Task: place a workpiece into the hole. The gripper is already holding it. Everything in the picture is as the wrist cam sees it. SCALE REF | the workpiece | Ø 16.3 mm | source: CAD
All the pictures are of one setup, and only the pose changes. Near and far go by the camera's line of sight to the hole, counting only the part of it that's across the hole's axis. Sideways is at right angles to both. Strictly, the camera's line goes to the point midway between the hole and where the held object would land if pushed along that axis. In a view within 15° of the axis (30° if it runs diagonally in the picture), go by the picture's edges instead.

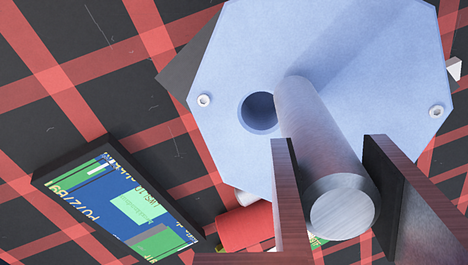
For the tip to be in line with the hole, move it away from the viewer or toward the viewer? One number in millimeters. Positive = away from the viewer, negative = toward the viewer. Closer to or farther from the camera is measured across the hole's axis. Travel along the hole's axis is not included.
5.6

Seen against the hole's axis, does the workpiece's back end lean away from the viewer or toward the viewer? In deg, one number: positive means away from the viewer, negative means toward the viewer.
2
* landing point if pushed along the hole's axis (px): x=292, y=91

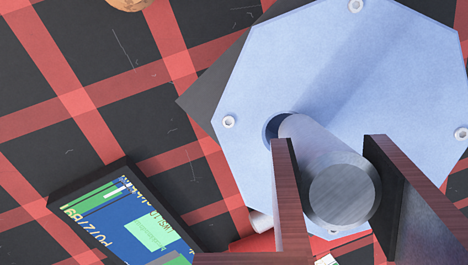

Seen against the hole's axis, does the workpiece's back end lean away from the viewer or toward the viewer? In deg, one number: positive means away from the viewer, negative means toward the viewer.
-8
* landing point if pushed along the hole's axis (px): x=297, y=131

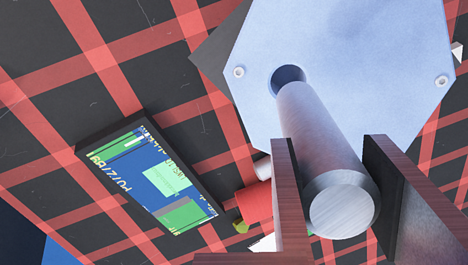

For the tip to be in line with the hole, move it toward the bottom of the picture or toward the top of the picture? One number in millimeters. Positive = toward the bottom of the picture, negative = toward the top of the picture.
0.0

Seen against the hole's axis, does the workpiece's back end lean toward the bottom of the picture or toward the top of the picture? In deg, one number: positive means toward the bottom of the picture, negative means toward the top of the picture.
0
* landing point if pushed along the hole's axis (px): x=288, y=82

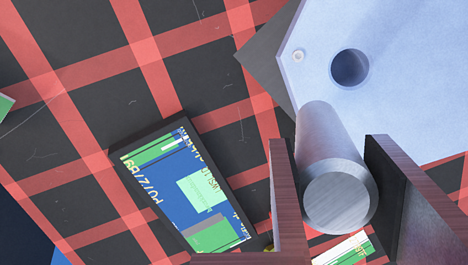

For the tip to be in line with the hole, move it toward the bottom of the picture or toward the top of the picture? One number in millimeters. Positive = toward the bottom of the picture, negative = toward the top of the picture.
-19.7

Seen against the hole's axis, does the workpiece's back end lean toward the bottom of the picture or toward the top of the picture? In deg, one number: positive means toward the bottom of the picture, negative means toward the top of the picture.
1
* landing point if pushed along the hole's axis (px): x=308, y=110
